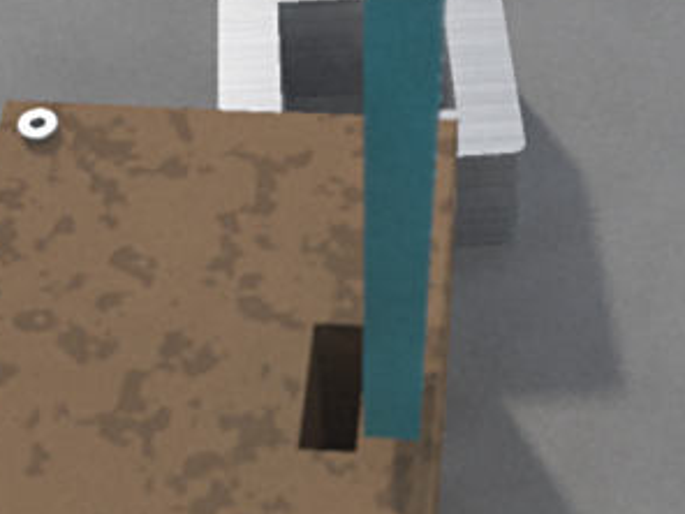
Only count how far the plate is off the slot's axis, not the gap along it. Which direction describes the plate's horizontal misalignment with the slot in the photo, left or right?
Right

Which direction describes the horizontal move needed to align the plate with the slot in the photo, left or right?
Left

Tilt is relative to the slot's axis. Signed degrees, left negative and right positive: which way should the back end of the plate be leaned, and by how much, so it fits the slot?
-2°

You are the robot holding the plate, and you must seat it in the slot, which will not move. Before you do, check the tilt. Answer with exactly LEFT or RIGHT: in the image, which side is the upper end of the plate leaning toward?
RIGHT

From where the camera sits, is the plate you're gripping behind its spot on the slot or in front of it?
In front

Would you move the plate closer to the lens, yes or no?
No

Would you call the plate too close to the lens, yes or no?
Yes
